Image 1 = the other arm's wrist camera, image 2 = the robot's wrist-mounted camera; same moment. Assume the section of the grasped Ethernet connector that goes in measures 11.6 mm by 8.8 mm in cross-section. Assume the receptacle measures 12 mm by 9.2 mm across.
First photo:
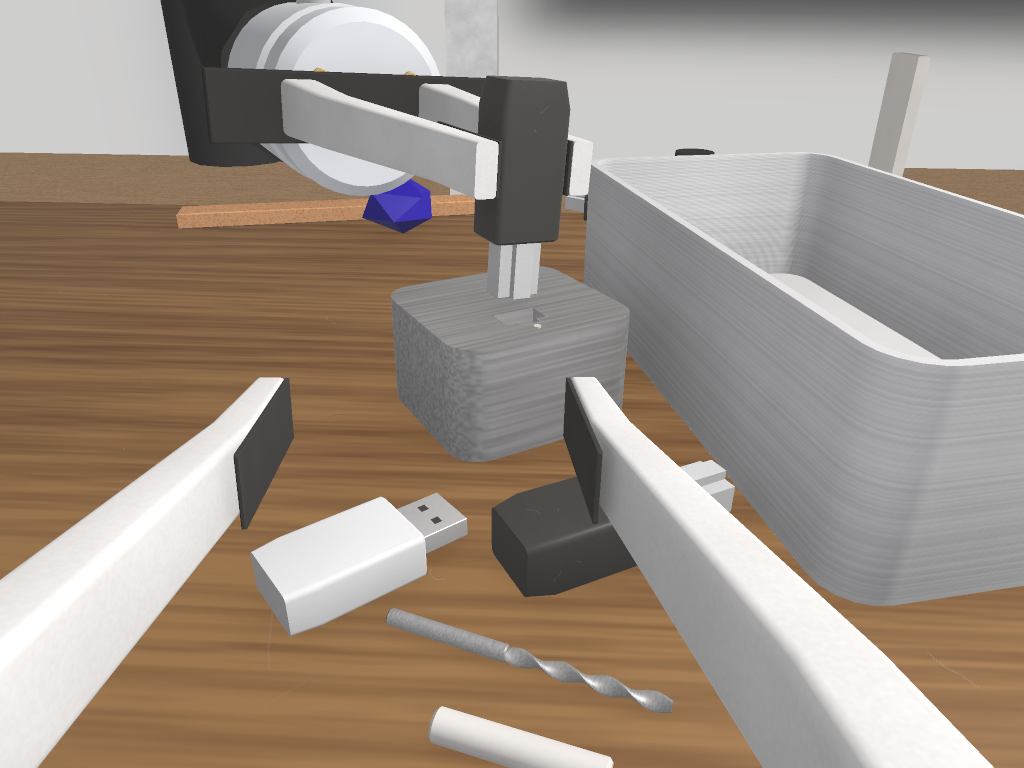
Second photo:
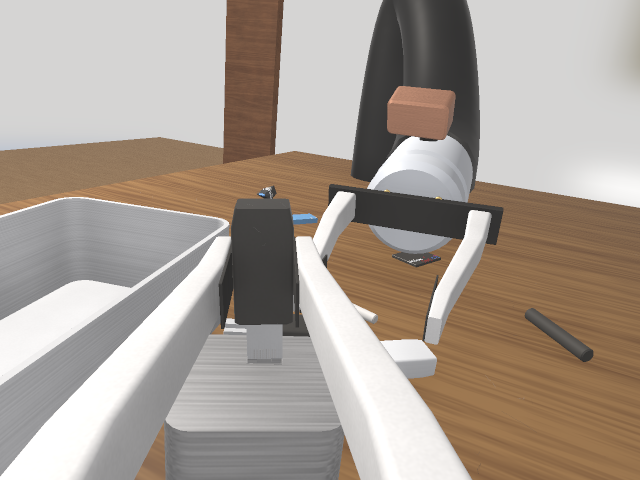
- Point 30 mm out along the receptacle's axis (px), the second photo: [269, 280]
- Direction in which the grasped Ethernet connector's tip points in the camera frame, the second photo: [-0.02, 0.94, 0.33]
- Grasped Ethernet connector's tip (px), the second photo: [265, 353]
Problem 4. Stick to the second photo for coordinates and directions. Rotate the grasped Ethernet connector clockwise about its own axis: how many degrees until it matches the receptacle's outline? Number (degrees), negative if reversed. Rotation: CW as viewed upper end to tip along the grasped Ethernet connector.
-2
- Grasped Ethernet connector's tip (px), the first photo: [511, 292]
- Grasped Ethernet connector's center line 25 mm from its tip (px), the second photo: [264, 287]
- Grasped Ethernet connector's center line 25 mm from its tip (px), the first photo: [518, 197]
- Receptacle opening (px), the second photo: [264, 357]
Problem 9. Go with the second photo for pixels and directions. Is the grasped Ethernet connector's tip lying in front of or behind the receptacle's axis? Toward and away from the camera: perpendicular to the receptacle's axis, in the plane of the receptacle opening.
In front
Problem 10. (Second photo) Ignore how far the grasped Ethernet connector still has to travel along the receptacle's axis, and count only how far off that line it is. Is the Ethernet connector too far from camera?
No
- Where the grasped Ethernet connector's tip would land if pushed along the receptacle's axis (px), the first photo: [511, 310]
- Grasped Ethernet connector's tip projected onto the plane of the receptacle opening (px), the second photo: [264, 365]
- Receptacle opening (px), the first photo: [520, 316]
